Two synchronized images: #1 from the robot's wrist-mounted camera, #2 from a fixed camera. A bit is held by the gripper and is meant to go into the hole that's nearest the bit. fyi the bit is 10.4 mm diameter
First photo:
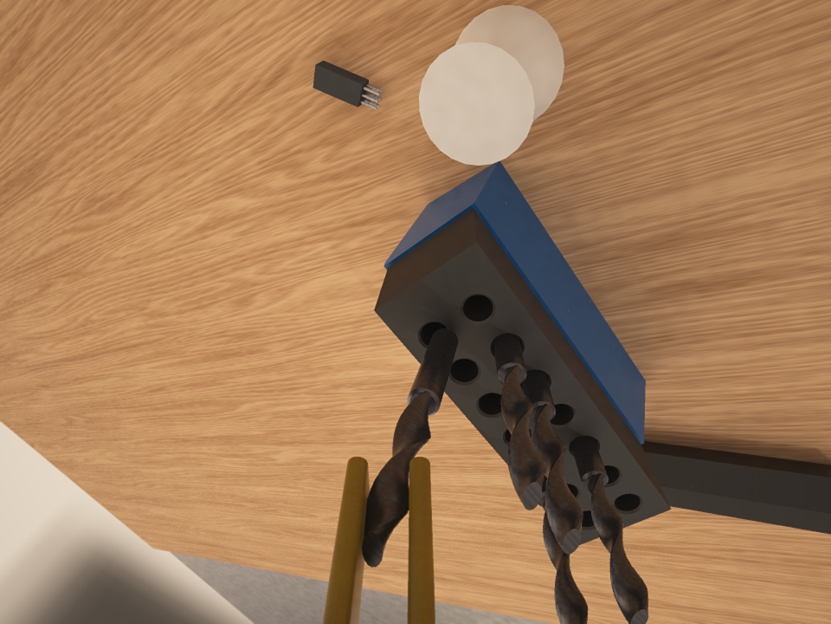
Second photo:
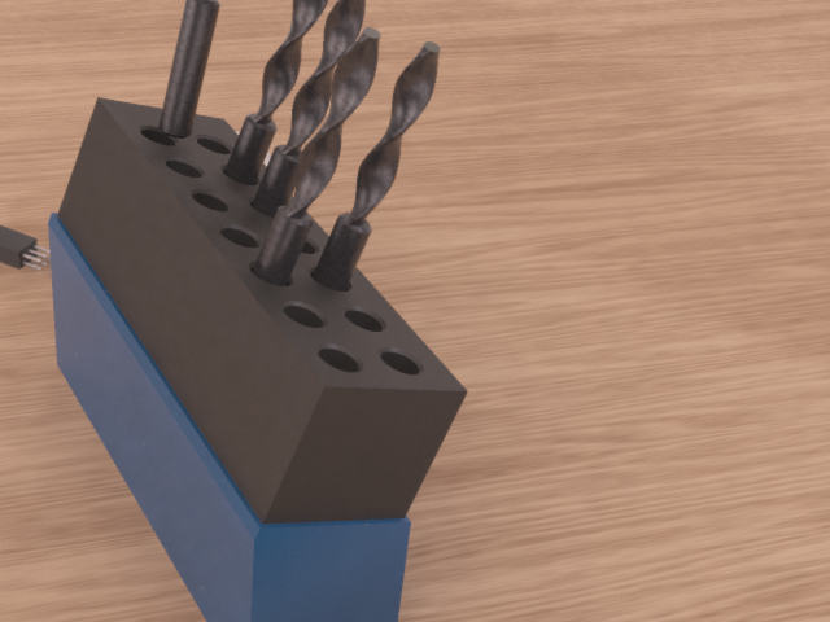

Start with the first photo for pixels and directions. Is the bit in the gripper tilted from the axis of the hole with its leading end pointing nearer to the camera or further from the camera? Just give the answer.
further
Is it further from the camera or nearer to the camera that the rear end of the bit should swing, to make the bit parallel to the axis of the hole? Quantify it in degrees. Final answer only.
3° further
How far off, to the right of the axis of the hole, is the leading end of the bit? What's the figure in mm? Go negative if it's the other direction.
4
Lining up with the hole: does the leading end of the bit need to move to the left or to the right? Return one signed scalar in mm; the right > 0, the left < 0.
-4
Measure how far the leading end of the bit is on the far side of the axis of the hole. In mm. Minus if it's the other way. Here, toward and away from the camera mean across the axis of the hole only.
0
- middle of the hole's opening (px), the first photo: [434, 336]
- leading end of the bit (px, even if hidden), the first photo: [445, 339]
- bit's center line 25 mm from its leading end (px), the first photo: [433, 372]
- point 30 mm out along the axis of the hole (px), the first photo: [430, 381]
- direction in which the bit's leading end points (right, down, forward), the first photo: [0.21, -0.40, 0.89]
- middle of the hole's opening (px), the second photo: [158, 135]
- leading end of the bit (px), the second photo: [174, 133]
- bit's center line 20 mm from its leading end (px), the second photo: [187, 72]
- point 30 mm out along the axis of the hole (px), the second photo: [190, 49]
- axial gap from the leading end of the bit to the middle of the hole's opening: 3 mm
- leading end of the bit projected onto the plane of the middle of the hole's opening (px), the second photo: [171, 140]
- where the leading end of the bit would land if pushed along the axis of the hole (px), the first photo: [445, 336]
